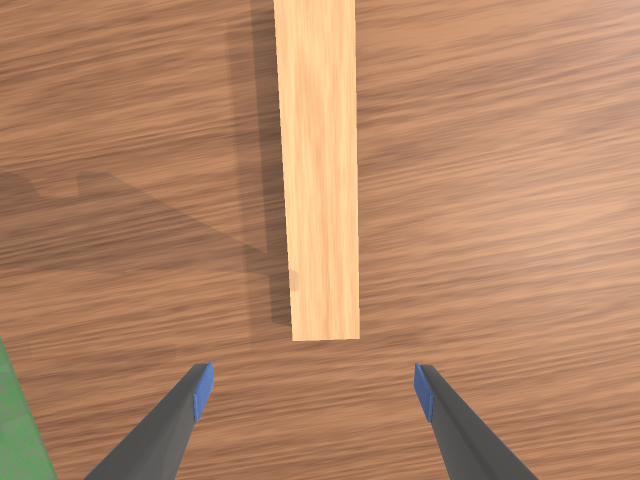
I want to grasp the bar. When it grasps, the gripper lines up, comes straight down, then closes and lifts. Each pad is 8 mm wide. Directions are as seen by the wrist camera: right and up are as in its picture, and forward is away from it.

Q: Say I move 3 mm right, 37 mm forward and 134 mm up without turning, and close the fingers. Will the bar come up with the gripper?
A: Yes.

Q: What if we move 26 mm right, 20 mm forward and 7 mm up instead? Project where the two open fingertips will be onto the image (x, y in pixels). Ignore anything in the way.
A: (298, 335) and (472, 336)

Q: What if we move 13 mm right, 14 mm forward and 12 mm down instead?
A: (260, 394) and (440, 395)

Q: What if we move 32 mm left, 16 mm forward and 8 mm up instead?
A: (134, 335) and (313, 336)
